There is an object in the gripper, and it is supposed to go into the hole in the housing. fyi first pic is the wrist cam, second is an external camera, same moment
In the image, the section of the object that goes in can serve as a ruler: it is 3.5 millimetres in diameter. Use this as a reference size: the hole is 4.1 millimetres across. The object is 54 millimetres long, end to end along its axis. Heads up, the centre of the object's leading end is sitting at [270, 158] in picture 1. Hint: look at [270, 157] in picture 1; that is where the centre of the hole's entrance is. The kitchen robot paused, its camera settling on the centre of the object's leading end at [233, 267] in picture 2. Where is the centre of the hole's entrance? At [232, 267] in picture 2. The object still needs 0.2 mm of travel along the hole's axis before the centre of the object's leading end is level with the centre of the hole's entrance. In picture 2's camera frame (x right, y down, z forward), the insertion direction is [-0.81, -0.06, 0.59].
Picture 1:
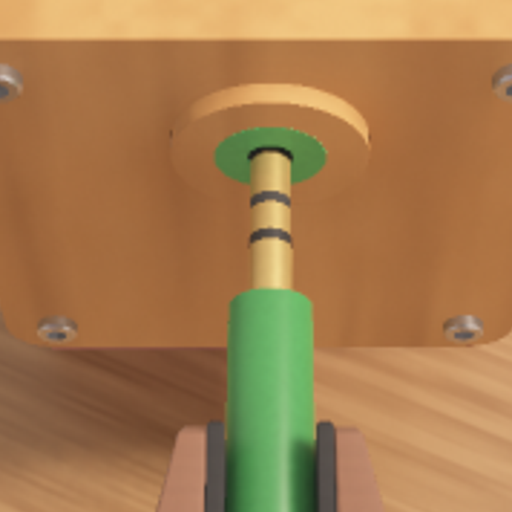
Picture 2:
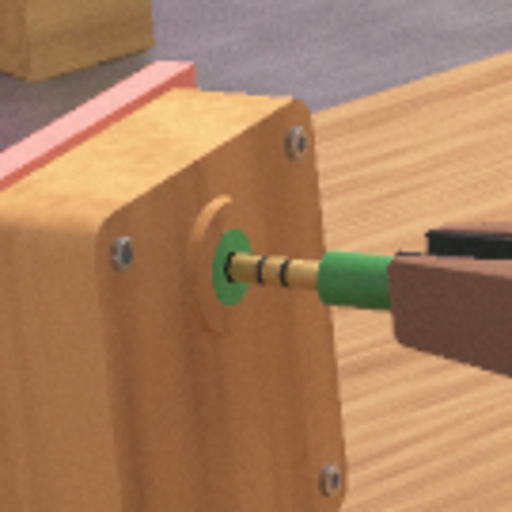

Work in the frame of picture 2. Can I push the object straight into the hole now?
Yes. It's lined up and straight, so slide it straight in.
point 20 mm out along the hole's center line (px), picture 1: [270, 375]
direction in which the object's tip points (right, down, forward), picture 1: [0.00, -0.79, 0.61]
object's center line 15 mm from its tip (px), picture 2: [337, 278]
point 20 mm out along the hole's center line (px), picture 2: [371, 282]
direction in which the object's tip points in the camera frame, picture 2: [-0.81, -0.06, 0.59]
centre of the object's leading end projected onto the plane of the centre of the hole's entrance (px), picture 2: [232, 267]
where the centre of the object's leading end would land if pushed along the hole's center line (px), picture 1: [270, 157]
